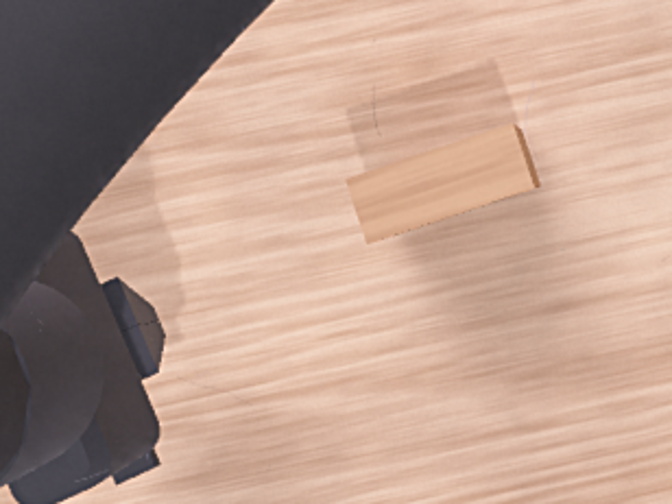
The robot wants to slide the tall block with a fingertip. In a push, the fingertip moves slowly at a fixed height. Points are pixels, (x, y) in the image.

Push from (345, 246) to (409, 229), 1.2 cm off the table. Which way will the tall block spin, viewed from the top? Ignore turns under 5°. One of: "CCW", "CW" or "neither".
CCW
